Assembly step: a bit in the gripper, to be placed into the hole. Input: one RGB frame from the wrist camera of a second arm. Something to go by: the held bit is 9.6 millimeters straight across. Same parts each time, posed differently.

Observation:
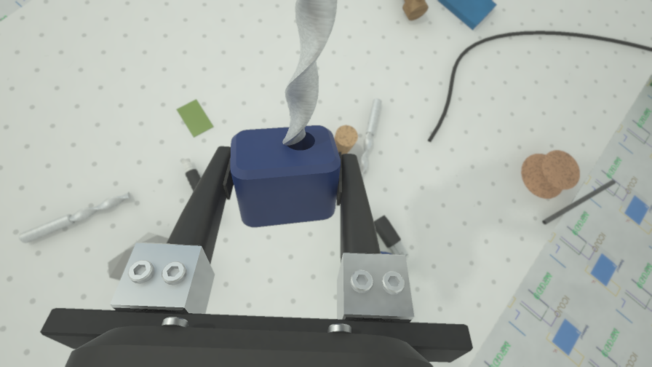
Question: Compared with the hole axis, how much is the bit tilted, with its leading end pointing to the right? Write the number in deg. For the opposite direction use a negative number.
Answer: -8
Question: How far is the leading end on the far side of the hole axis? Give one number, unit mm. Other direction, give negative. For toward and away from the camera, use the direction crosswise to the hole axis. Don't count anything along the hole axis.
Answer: 0.1
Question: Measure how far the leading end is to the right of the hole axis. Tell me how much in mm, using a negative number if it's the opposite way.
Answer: -1.9
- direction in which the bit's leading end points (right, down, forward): [-0.19, 0.60, 0.78]

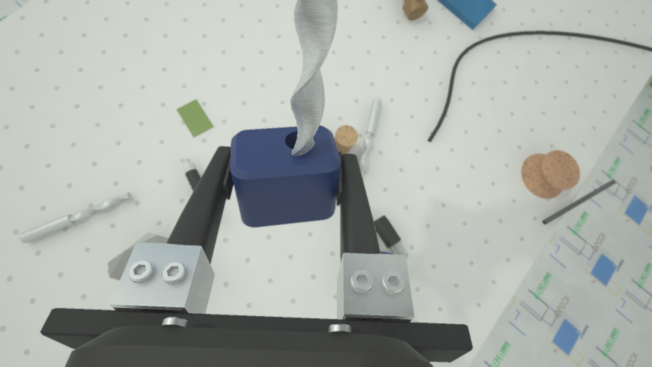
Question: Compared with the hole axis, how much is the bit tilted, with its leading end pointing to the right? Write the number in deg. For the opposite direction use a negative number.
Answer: -3
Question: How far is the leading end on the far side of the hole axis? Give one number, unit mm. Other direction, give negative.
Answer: -4.7
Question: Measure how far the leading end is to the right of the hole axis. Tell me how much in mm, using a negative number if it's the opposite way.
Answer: 1.0
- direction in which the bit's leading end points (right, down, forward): [-0.12, 0.60, 0.79]
